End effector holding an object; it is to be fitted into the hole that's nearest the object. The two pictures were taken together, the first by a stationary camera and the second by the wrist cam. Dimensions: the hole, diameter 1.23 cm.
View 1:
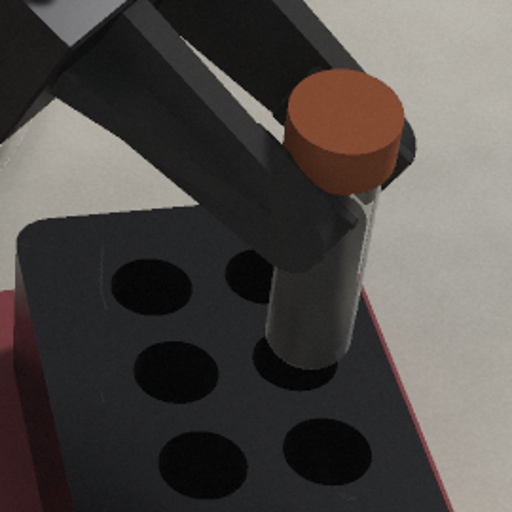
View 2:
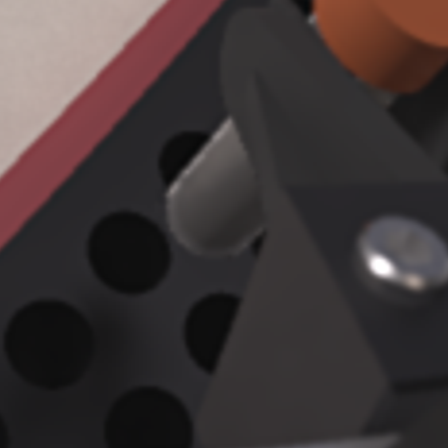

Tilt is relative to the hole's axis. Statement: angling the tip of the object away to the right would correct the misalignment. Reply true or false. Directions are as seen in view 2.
true
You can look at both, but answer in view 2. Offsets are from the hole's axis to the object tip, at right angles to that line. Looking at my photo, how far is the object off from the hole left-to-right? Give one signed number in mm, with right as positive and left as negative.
+2.3 mm
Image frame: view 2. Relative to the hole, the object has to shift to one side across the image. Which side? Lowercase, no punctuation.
left
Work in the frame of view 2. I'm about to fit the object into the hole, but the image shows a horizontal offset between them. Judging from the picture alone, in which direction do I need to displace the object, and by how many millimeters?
Left, 2.3 mm.
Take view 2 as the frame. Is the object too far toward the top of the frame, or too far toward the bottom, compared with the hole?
Too far toward the bottom
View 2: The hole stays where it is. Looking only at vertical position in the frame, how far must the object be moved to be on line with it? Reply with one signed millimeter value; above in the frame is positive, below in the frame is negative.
+4.4 mm
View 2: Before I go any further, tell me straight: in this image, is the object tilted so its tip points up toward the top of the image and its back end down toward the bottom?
No
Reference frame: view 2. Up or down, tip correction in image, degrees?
Up 4°
